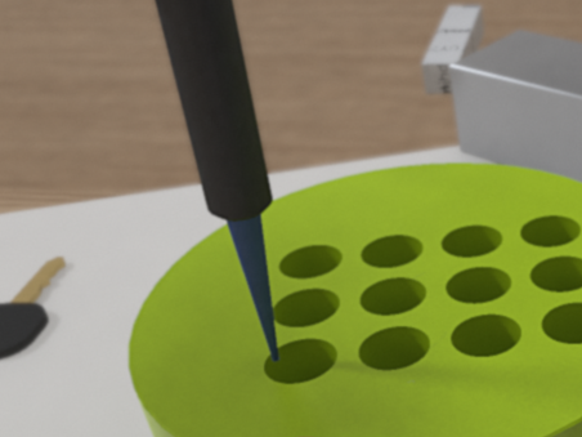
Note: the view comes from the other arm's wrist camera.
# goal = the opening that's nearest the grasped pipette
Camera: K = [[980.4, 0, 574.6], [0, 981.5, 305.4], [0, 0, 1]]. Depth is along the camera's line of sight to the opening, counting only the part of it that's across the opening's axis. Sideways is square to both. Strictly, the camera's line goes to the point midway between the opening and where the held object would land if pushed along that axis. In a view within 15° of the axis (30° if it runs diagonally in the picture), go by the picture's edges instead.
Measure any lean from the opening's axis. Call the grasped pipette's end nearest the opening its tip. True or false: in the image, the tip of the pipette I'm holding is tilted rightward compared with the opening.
False

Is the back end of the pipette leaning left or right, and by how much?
Right, 2°

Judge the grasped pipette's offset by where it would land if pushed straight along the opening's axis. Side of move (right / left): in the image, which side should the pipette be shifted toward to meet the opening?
Right

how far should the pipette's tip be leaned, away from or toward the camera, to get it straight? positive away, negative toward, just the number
-3°

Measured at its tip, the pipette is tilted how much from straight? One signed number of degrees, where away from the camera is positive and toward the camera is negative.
+3°

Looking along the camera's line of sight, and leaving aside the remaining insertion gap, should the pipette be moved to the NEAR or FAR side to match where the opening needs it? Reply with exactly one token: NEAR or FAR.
NEAR

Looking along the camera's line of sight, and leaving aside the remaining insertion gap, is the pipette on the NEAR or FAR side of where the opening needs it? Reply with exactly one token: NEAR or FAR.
FAR

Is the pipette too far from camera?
Yes
